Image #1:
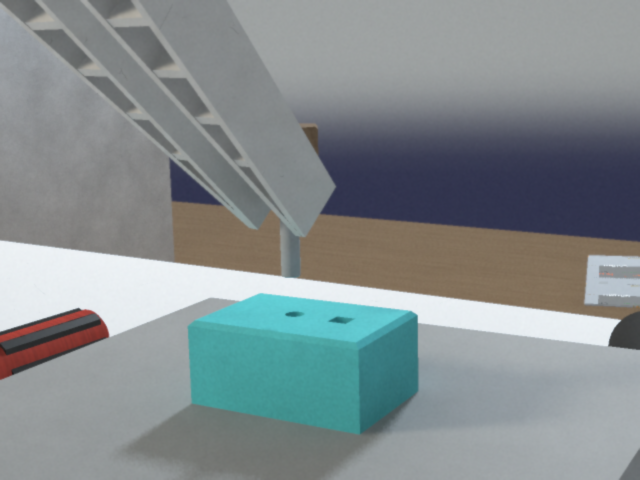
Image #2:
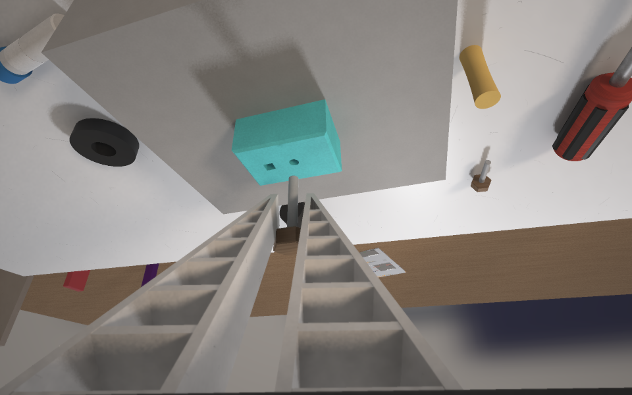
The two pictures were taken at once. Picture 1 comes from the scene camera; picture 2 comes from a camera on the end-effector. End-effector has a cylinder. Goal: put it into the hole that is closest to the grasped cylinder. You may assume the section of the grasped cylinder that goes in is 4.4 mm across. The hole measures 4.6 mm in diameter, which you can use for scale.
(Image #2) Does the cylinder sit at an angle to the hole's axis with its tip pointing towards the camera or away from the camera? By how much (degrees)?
0 degrees
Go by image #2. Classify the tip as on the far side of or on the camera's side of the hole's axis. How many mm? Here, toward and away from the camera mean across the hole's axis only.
Camera's side, 1 mm
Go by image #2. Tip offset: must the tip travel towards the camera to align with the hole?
No
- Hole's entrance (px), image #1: [294, 314]
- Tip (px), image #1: [291, 276]
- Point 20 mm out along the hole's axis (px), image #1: [292, 230]
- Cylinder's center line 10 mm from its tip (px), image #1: [289, 233]
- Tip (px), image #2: [293, 177]
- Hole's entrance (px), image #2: [294, 162]
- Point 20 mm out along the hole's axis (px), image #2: [293, 199]
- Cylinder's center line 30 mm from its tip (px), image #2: [291, 238]
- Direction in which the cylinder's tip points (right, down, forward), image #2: [-0.01, -0.86, 0.51]
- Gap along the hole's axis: 9 mm
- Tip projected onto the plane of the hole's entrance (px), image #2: [294, 161]
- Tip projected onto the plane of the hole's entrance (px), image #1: [292, 314]
